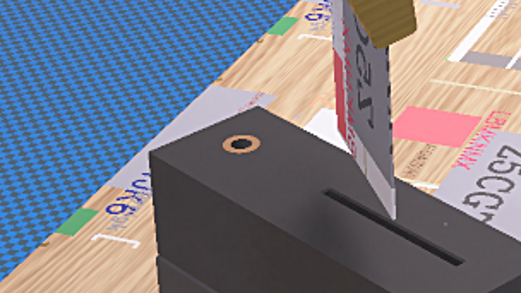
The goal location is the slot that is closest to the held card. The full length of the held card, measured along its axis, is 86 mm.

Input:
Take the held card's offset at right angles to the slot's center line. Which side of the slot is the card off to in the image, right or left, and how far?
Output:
Left, 6.4 mm

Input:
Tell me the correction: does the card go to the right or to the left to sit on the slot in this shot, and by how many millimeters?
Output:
To the right, 6.4 millimeters

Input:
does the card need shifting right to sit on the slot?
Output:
yes

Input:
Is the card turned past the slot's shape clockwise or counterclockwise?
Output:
clockwise

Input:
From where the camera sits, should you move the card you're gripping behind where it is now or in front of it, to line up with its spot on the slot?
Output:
In front

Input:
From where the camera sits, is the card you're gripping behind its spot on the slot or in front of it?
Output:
Behind
